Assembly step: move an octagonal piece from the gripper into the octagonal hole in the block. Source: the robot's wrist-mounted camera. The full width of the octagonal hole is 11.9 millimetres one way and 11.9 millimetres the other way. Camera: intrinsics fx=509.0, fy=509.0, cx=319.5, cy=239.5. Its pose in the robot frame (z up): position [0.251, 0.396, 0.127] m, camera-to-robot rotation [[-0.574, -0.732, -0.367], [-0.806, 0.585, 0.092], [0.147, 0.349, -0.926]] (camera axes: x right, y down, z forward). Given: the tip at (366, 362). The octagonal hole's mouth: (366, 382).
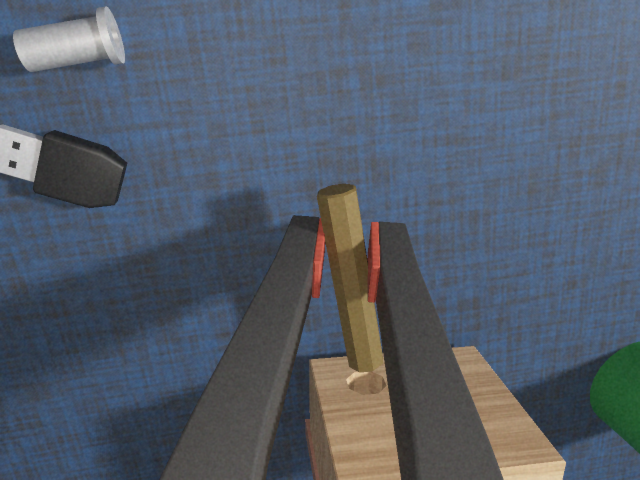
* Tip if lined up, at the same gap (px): (367, 356)
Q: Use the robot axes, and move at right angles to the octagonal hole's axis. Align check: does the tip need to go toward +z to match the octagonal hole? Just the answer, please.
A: No
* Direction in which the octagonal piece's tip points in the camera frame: [0.18, 0.91, 0.37]
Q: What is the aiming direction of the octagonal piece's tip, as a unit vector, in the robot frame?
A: [-0.91, 0.42, 0.00]
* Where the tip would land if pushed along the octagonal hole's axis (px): (365, 388)
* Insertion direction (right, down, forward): [0.00, 0.94, 0.35]
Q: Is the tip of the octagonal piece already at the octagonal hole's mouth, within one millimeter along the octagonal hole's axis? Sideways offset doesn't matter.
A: No
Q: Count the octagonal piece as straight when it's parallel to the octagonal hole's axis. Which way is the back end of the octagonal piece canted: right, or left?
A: It's canted left.
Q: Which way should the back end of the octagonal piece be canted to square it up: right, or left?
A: It should be canted right.
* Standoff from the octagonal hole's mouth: 9 mm
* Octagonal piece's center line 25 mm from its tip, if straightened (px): (369, 288)
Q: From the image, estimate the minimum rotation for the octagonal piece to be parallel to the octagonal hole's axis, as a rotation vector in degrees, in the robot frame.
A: [0, 0, -10]
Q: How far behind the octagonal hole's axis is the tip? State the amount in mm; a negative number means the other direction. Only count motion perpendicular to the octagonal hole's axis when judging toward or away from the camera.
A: -3
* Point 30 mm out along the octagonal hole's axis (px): (369, 297)
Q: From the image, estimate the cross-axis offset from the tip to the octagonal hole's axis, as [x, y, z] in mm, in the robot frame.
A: [-0.6, -0.8, -2.9]
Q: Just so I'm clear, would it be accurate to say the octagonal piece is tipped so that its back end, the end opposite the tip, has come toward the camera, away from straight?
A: Yes
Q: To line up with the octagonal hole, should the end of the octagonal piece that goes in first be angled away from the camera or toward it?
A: toward
